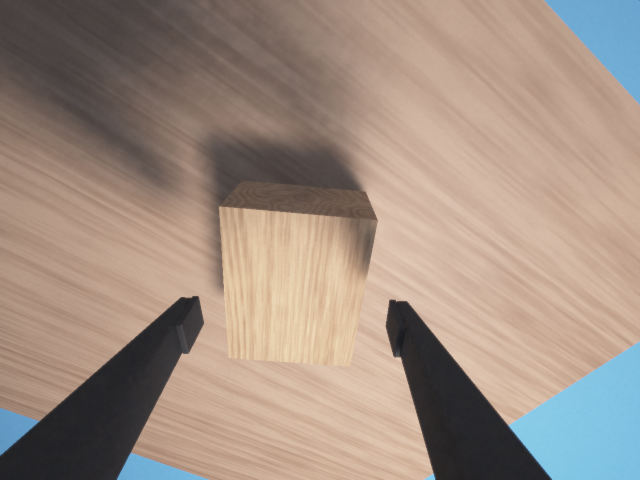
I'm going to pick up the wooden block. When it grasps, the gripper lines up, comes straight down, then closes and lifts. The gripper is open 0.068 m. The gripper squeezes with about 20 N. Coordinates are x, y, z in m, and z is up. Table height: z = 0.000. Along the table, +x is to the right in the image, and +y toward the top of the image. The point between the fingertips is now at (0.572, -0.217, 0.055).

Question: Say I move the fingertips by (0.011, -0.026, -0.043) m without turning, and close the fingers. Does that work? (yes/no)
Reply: no

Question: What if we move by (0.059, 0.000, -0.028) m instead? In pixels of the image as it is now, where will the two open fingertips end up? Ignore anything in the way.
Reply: (355, 269) and (506, 272)

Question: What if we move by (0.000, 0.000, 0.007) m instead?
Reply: (194, 323) and (391, 326)

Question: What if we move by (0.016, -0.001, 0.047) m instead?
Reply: (200, 444) and (494, 450)

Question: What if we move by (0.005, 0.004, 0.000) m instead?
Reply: (213, 300) and (401, 303)

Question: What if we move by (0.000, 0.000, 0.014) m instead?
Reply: (187, 336) and (395, 340)

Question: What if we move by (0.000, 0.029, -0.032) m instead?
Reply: (217, 206) and (379, 209)

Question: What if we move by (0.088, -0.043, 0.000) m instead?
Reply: (423, 390) and (582, 393)
